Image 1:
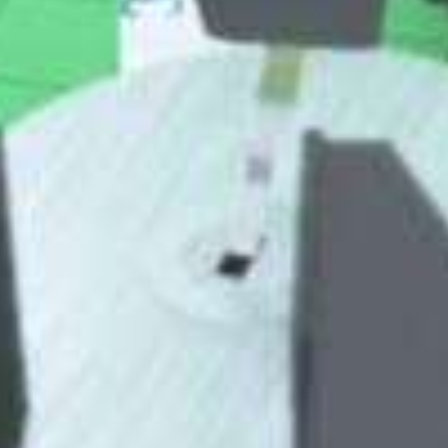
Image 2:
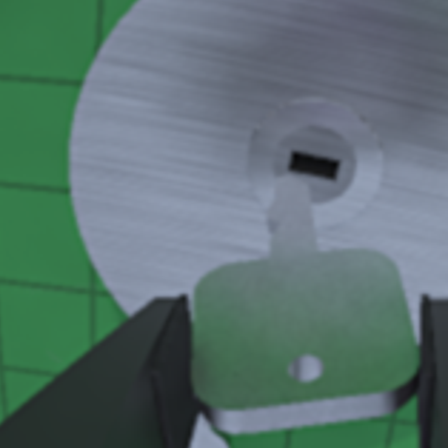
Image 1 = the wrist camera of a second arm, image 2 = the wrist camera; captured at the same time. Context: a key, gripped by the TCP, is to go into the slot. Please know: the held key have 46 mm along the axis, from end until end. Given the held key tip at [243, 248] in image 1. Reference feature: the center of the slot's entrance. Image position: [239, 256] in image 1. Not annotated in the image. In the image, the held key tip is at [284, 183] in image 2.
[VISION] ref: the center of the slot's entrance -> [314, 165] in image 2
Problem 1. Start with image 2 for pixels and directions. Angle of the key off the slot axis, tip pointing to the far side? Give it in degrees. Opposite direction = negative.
-9.2
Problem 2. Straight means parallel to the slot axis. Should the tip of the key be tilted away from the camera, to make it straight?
Yes
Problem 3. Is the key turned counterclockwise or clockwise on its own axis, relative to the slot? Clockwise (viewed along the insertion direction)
counterclockwise
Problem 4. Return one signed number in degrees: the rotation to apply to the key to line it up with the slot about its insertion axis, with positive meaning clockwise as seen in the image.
16.1
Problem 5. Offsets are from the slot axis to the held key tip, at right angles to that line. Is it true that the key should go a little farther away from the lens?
No
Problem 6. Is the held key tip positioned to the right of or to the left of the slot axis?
left
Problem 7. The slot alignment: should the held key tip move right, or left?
right
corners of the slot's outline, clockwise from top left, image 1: [237, 231], [267, 238], [242, 281], [211, 274]
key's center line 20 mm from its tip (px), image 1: [276, 81]
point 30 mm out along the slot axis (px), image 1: [222, 21]
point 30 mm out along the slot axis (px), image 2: [296, 251]
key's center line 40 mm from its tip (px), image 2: [306, 374]
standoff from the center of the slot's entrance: 4.5 mm
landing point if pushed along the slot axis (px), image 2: [287, 172]
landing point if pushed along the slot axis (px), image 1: [245, 281]
